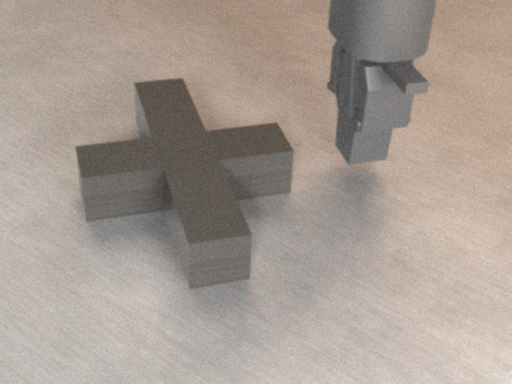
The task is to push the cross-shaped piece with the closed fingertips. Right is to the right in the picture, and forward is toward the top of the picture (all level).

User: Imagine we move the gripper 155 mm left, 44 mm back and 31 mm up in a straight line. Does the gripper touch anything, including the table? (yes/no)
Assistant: yes
